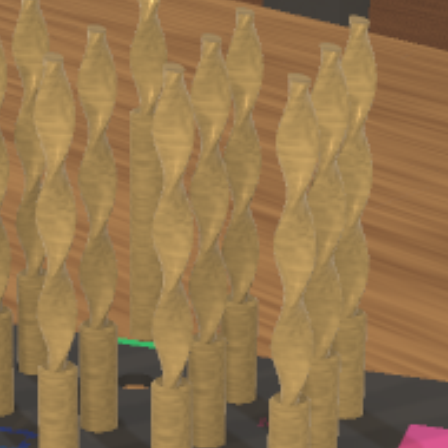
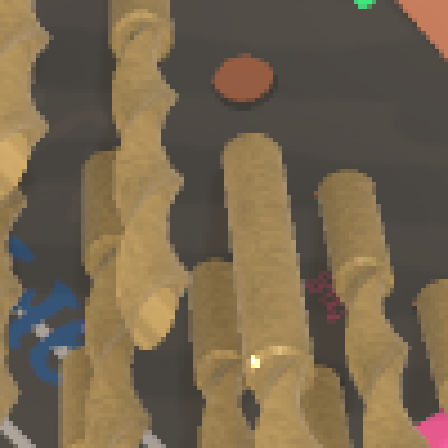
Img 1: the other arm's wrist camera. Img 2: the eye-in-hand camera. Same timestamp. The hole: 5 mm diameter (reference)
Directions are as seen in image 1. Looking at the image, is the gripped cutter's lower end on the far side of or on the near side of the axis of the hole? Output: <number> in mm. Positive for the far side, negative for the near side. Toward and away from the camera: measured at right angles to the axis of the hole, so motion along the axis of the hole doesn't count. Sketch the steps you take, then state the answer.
Image 1: leading end at [147, 336], hole at [135, 381]
Image 2: leading end at [251, 155], hole at [244, 83]
Let g be the gap along the axis, d the offset away from image 1's camera, and s the offset to the right in image 1
s ≈ 1.5 mm
In image 1 it looks 5.6 mm out along the axis: 0.92 g + 0.4 d = 5.6
In image 2 it looks 5.6 mm out along the axis: 0.48 g - 0.67 d + 0.57 s = 5.6
Solving: g = 7.0 mm, d = -2.1 mm
Answer: -2.1
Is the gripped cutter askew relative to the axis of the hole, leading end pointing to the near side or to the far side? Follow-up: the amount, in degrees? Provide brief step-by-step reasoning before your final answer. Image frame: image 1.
If it were straight, the gripped cutter would be seen about 68° from end-on
It's seen about 68° from end-on
Its back end leans 68 - 68 = 0°
Answer: 0°
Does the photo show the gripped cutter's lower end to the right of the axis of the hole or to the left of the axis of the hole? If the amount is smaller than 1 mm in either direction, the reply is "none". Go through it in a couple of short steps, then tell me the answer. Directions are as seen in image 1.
Leading end at [147, 336], hole at [135, 381]
Gap along the axis ≈ 7.0 mm
Pushed straight in, it lands at [147, 388]
Its miss has a component of 12.2 px right
Scale that way ≈ 7.9 px/mm
Offset = 12.2 / 7.9 = 1.5 mm
Answer: right
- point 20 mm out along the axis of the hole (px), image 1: [135, 232]
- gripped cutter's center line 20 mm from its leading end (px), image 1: [148, 184]
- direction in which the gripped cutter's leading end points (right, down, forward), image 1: [0.01, 0.94, 0.33]
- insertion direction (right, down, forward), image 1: [0.01, 0.94, 0.33]
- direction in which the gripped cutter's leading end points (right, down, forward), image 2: [0.01, -0.39, 0.92]
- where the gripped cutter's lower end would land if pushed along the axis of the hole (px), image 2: [245, 112]
